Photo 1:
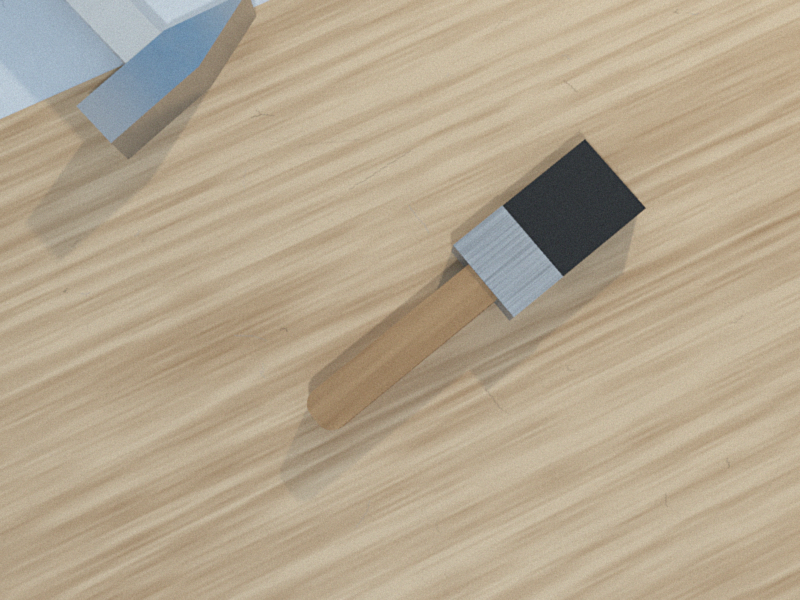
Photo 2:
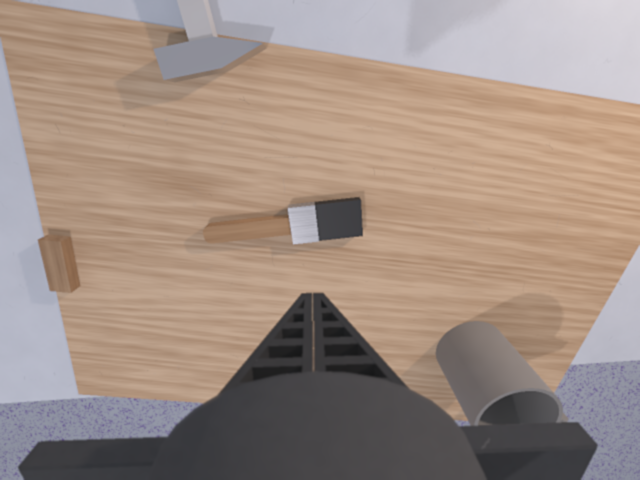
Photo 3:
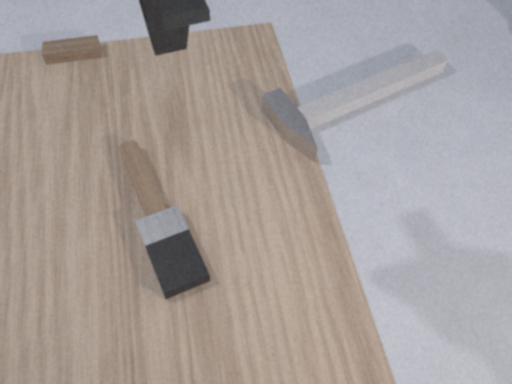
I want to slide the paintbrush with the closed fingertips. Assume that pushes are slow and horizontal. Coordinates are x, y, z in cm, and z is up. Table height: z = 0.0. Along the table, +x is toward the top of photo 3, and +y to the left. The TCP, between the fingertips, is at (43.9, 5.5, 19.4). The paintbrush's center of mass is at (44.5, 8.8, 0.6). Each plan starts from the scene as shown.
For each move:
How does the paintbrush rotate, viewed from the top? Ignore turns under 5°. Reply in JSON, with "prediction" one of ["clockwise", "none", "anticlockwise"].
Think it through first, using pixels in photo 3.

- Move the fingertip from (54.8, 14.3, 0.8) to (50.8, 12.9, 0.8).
Center of mass: (159, 219)
Path: (113, 127) to (121, 159)
Looking along the push, its line passes 1.9 cm right of the center of mass.
The fingertip meets that side 33° from head-on, so it slides along it, and the force ends up near the center of mass.
Answer: {"prediction": "none"}

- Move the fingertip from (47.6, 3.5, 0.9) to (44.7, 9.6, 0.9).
Center of mass: (159, 219)
Path: (222, 188) to (149, 215)
Looking along the push, its line passes 0.6 cm right of the center of mass.
Pushing on the right turns it counterclockwise.
Answer: {"prediction": "anticlockwise"}

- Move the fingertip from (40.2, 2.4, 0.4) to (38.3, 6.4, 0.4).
Center of mass: (159, 219)
Path: (233, 267) to (181, 289)
Looking along the push, its line passes 6.6 cm left of the center of mass.
Pushing on the left turns it clockwise.
Answer: {"prediction": "clockwise"}

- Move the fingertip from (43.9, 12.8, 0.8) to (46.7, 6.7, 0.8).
Center of mass: (159, 219)
Path: (110, 224) to (185, 197)
Looking along the push, its line passes 1.1 cm left of the center of mass.
Pushing on the left turns it clockwise.
Answer: {"prediction": "clockwise"}

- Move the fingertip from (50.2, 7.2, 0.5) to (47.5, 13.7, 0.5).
Center of mass: (159, 219)
Path: (183, 167) to (107, 191)
Looking along the push, its line passes 4.6 cm right of the center of mass.
Pushing on the right turns it counterclockwise.
Answer: {"prediction": "anticlockwise"}

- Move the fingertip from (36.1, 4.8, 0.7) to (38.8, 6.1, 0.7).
Center of mass: (159, 219)
Path: (199, 315) to (185, 281)
The line of the push goes through the center of mass.
That leaves almost no lever to turn it.
Answer: {"prediction": "none"}
